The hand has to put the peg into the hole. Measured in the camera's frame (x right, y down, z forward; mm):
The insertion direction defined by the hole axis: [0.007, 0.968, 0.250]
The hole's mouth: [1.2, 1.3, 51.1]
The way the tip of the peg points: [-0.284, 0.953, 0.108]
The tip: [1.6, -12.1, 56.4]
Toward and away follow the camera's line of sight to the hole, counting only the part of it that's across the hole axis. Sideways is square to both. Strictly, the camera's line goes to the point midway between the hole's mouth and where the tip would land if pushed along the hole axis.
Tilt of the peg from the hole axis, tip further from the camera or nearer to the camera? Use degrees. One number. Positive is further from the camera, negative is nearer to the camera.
-9
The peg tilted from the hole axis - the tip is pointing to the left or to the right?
left
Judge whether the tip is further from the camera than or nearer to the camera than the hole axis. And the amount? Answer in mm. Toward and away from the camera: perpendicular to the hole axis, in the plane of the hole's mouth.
further, 8 mm
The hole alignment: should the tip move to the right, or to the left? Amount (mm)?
0 mm
